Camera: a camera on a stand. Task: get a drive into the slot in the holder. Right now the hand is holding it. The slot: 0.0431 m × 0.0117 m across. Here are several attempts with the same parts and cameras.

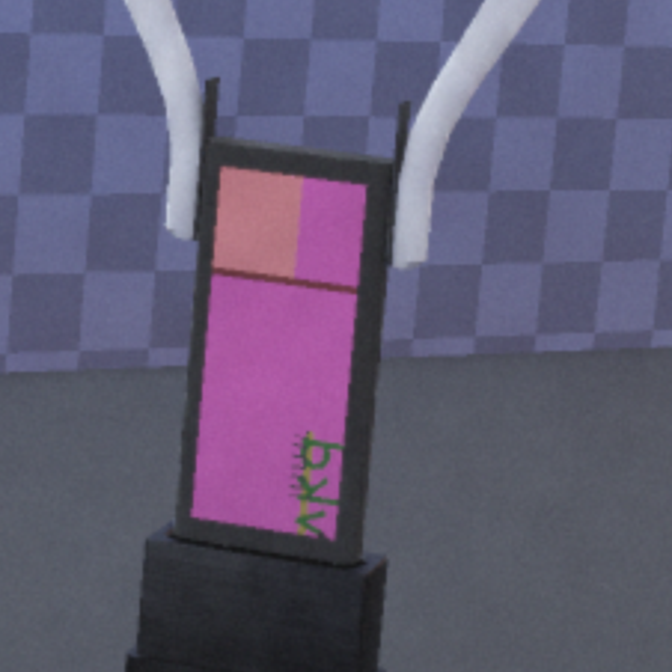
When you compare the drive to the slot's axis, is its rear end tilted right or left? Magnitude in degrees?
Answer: 0.0°

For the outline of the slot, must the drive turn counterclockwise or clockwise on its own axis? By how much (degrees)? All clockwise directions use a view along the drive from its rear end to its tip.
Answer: 0.0°

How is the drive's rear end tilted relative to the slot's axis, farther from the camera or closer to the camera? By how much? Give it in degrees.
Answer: 0.0°

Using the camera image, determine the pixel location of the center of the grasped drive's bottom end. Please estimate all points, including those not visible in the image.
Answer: (267, 546)

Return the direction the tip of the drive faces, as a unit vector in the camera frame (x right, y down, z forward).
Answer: [-0.09, 0.99, 0.15]

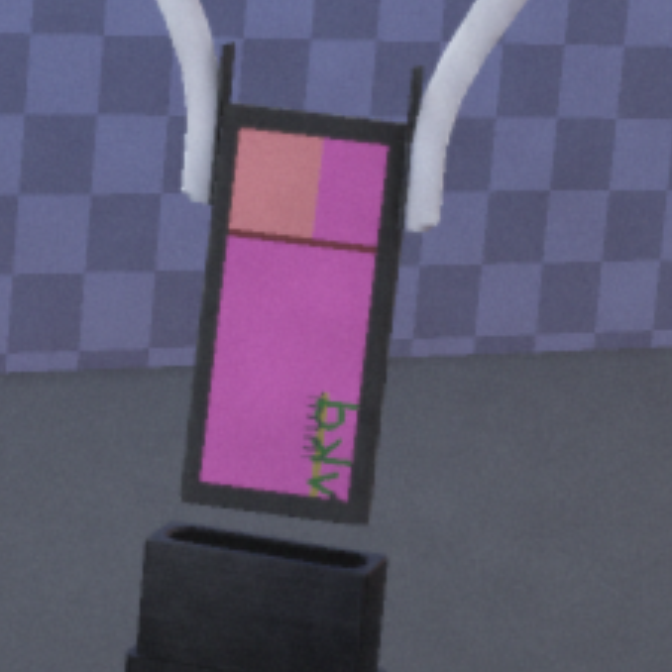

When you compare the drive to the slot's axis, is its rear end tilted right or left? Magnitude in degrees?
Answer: 1.5° right

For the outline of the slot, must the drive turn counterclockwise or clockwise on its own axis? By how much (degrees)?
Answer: 8.1° clockwise

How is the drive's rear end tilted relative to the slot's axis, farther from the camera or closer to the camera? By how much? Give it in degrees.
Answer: 6.1° farther

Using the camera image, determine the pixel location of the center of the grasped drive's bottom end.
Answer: (274, 511)

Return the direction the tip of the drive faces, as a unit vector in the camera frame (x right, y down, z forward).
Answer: [-0.11, 0.99, 0.04]

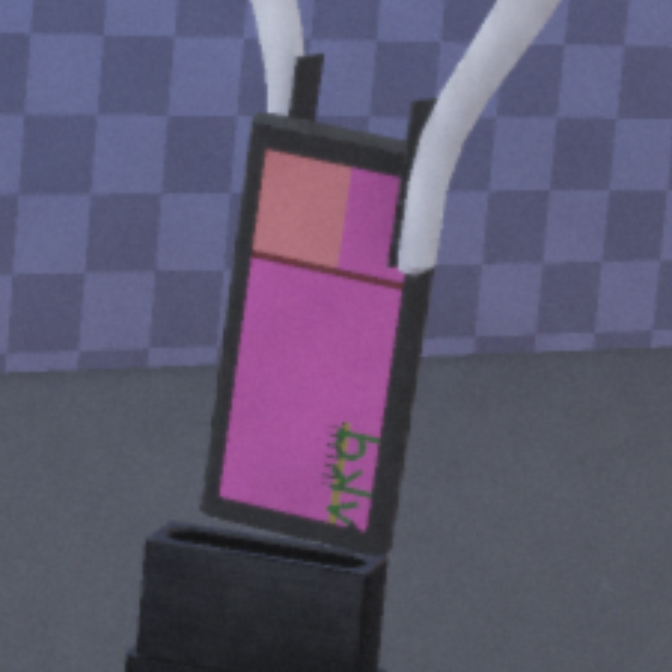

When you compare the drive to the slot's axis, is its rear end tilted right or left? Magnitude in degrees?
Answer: 2.8° right

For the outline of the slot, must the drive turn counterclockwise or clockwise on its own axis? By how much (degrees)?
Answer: 1.1° clockwise

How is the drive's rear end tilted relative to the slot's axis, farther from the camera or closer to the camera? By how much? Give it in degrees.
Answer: 8.3° closer

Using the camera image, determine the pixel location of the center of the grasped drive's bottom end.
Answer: (295, 527)

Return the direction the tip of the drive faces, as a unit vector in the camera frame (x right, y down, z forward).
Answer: [-0.13, 0.95, 0.29]

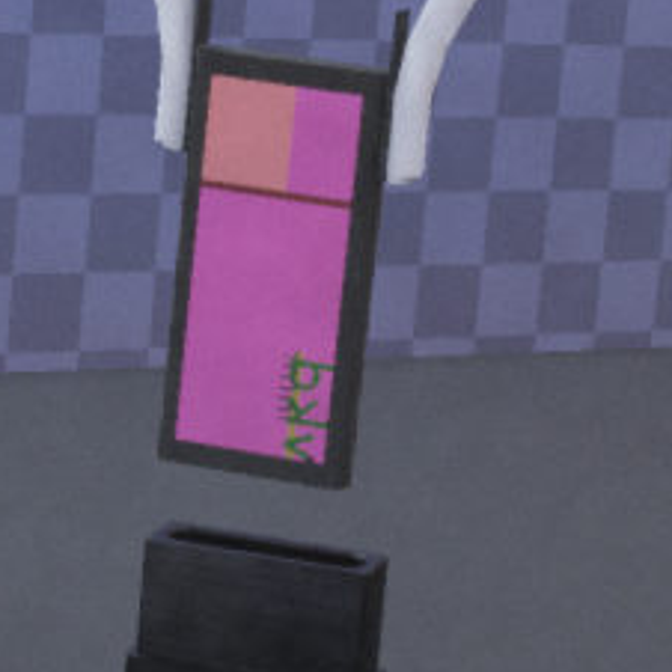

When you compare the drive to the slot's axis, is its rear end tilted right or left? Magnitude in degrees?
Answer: 1.0° right

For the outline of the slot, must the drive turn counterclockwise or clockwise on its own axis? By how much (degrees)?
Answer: 0.4° counterclockwise

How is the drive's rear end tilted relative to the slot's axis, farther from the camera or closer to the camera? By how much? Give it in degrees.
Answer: 0.4° closer

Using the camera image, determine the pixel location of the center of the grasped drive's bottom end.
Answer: (253, 470)

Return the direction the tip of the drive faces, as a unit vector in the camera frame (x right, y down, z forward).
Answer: [-0.10, 0.98, 0.16]

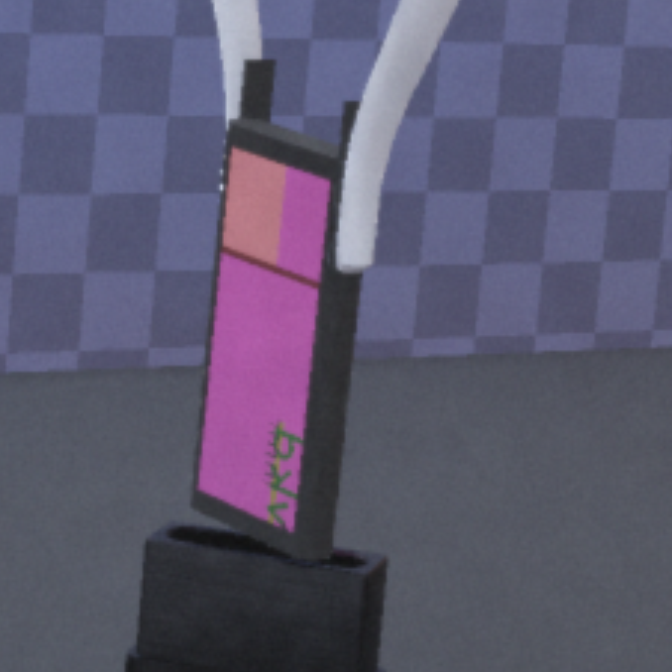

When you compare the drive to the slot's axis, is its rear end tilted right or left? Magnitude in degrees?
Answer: 0.9° right

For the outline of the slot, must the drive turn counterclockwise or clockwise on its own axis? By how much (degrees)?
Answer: 32.8° counterclockwise

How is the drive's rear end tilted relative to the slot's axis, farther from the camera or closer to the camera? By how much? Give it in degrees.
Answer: 3.4° closer

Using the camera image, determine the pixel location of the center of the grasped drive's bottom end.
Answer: (259, 530)

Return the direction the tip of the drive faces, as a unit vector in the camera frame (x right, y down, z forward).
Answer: [-0.10, 0.97, 0.21]
